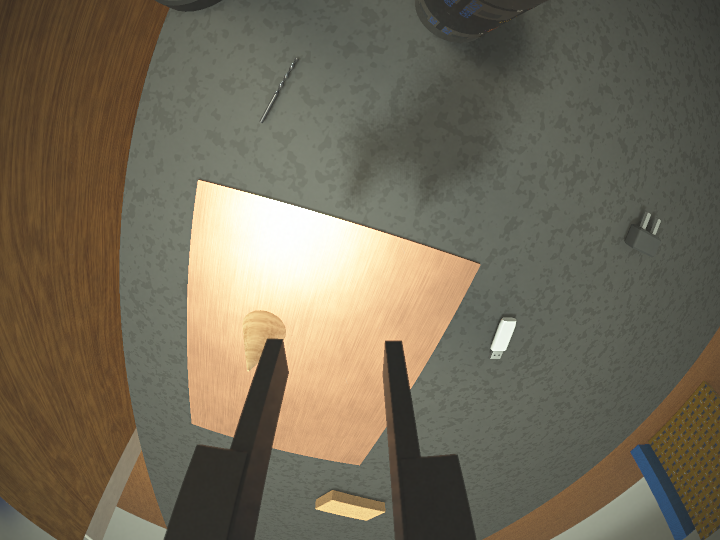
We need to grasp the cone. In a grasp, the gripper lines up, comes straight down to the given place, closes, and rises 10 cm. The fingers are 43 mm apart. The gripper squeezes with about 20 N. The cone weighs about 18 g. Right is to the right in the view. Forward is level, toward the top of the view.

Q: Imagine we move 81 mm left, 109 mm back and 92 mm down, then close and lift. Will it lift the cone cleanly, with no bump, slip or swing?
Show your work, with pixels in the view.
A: Open fingertips: [234, 373] and [279, 377]
Their height above the table: 40 mm
Way in: clear.
Between the pads: nothing. They close 6 mm to the side of it.
Answer: No

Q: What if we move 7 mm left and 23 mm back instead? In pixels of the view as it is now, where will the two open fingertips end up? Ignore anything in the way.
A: [278, 388] and [366, 391]

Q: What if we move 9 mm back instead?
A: [289, 369] and [382, 371]

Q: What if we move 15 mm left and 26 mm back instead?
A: [265, 391] and [351, 395]

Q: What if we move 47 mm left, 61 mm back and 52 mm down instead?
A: [246, 368] and [305, 371]
